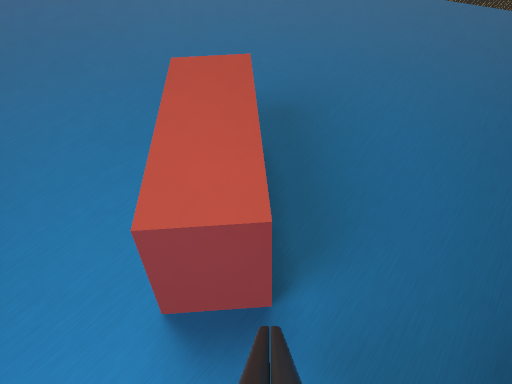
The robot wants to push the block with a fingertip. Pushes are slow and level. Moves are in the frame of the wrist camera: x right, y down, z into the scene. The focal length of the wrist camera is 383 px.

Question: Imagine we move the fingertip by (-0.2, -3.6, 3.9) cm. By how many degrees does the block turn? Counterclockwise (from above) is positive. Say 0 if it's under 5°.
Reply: 6
